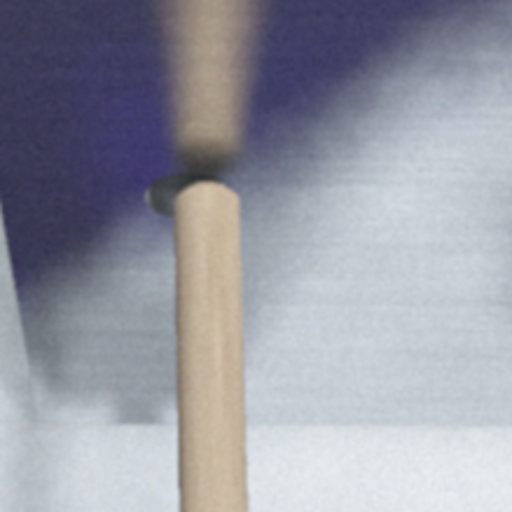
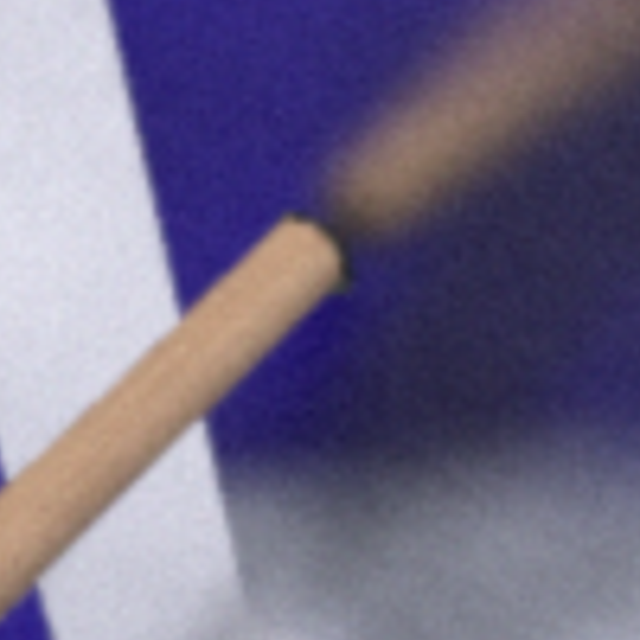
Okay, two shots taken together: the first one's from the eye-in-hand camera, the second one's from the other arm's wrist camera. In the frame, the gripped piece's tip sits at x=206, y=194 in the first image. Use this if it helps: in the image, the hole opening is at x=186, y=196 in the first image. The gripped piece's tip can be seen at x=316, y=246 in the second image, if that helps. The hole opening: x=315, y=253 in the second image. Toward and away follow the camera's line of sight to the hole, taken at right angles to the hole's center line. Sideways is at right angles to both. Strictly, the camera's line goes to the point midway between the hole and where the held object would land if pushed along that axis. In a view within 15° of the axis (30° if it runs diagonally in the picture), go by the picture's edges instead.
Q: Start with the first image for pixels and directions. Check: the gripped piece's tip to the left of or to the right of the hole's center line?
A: Right
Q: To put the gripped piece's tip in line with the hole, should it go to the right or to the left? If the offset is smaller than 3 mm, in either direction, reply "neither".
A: neither
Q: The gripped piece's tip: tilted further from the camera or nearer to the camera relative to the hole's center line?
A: Nearer
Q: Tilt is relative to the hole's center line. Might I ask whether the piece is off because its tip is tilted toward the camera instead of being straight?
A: Yes
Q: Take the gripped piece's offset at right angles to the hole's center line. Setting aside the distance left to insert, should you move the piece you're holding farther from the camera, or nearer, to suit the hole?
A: Farther
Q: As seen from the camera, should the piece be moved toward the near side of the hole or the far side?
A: far
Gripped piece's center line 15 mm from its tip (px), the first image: x=210, y=353
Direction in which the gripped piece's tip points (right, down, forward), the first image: [-0.01, -0.95, 0.32]
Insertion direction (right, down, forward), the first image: [0.01, -0.94, 0.35]
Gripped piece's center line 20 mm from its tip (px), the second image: x=119, y=437
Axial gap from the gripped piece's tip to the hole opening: 1 mm
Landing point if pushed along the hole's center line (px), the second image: x=328, y=235
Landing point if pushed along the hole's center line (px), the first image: x=206, y=181
